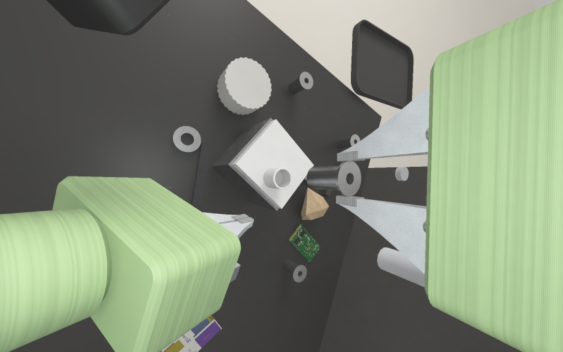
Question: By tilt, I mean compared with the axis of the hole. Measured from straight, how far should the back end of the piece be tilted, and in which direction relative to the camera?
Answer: 3°, toward the camera
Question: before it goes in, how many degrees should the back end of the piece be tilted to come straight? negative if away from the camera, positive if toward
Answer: +3°
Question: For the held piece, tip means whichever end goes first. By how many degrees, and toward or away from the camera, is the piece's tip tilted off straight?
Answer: 3 degrees, toward the camera.
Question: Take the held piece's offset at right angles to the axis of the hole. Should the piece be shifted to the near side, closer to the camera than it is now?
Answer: Yes
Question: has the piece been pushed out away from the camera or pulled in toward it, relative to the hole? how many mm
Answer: pushed out away from the camera, 2.0 mm
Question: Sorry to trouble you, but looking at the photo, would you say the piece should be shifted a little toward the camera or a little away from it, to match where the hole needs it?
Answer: toward
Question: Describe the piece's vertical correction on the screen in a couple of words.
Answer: Move it down
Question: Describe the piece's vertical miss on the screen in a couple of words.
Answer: Too far up
